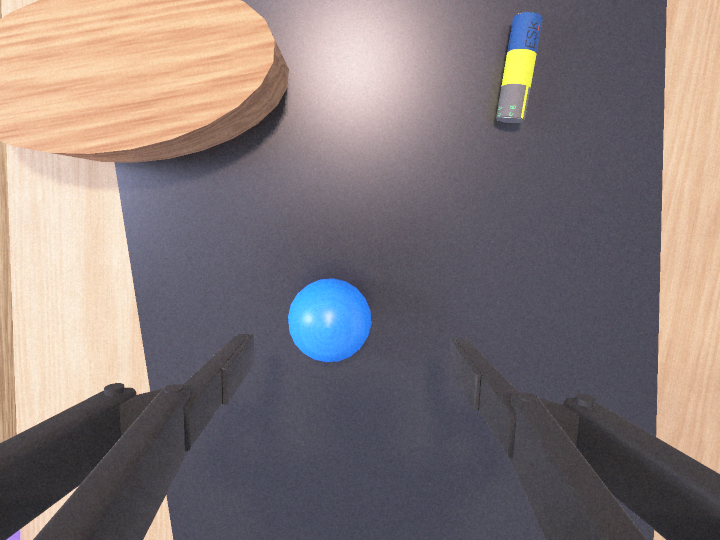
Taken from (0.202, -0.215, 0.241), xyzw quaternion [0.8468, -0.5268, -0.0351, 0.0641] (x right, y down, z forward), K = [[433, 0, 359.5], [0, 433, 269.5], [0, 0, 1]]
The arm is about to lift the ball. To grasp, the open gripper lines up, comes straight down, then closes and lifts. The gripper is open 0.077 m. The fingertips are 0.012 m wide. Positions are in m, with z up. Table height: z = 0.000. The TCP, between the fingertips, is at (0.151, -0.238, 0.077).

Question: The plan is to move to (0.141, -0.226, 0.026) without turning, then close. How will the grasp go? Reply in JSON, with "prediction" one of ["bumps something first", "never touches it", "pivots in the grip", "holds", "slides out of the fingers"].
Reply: {"prediction": "holds"}
